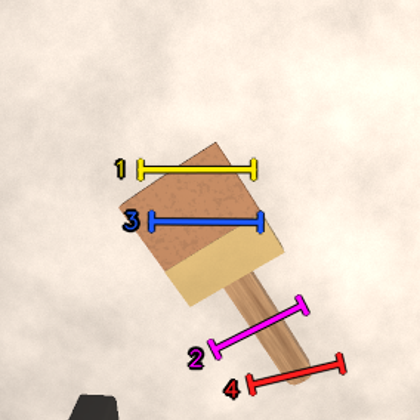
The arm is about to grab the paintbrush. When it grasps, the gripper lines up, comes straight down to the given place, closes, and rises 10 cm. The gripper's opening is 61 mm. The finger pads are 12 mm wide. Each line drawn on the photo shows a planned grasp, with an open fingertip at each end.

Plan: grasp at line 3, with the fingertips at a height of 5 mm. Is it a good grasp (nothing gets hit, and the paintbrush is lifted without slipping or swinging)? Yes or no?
No
